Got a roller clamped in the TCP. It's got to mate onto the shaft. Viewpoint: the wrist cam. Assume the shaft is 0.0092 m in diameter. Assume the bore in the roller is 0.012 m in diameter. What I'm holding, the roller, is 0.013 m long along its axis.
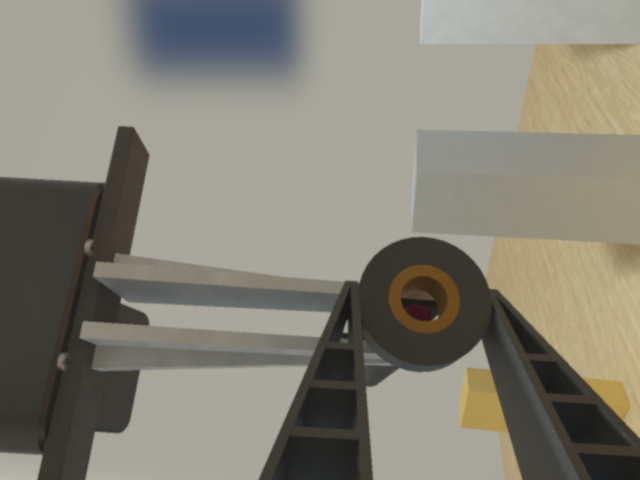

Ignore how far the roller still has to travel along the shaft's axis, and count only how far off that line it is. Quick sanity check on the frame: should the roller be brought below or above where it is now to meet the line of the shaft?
Below
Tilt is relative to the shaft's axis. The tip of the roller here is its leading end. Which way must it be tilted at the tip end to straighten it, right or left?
left
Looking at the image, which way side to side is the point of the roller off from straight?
Right
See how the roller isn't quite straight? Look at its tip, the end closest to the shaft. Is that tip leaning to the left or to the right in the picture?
Right
